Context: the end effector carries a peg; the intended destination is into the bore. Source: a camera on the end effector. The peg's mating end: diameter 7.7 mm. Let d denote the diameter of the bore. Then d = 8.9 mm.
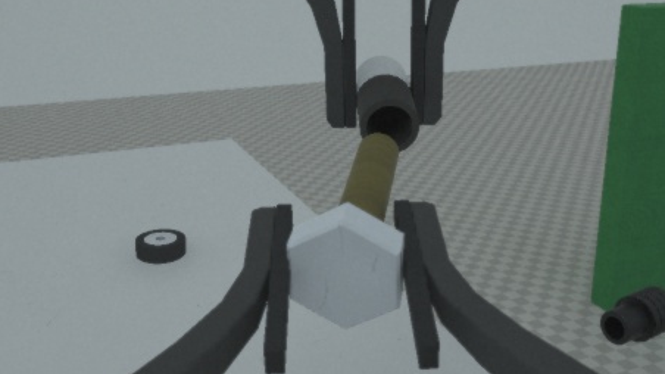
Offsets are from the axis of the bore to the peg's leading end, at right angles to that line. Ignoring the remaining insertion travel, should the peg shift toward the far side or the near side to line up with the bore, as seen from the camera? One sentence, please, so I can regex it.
It should shift toward the near side.

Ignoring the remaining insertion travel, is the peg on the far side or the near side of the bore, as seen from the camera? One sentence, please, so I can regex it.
It is on the far side.

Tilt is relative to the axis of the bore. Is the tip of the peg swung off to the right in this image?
Yes.

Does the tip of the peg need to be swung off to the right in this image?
No.

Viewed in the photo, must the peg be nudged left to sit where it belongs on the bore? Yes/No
No

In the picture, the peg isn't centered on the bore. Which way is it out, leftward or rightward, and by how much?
Leftward, 2.9 mm

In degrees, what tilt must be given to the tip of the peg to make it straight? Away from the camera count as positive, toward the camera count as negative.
-2°

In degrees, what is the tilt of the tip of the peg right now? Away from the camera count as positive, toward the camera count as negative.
+2°
